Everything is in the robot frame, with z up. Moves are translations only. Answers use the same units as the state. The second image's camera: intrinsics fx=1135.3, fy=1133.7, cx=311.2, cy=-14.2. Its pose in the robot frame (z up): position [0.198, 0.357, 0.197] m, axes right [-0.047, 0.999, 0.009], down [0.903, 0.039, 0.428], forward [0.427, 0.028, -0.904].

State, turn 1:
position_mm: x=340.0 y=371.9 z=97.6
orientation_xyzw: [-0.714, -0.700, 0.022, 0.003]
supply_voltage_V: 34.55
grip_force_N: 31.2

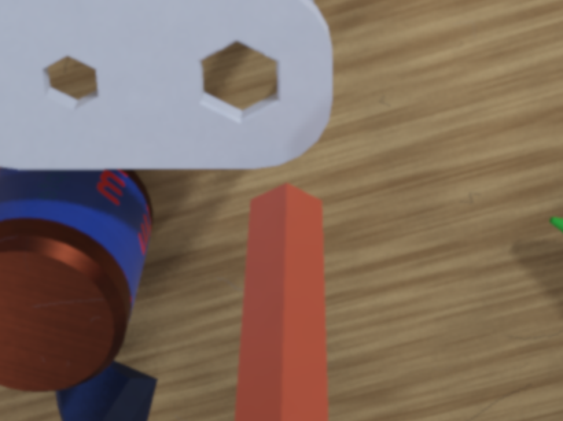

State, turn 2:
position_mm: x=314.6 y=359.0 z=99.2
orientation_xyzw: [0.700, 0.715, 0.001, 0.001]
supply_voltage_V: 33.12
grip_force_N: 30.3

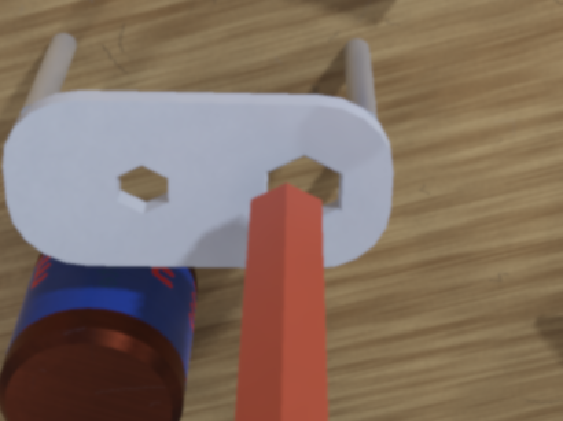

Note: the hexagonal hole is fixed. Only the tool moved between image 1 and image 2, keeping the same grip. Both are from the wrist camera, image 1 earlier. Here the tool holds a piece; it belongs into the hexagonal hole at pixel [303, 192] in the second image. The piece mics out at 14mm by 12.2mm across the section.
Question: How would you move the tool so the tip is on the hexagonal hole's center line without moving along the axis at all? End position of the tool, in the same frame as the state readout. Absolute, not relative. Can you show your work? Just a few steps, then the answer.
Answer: Now at x=314.6 y=359.0 z=99.2
Move by x=0.5 y=3.0 z=0.0
x: 314.6 + 0.5 = 315.1
y: 359.0 + 3.0 = 362.0
z: 99.2 + 0.0 = 99.2
=> x=315.1 y=362.0 z=99.2
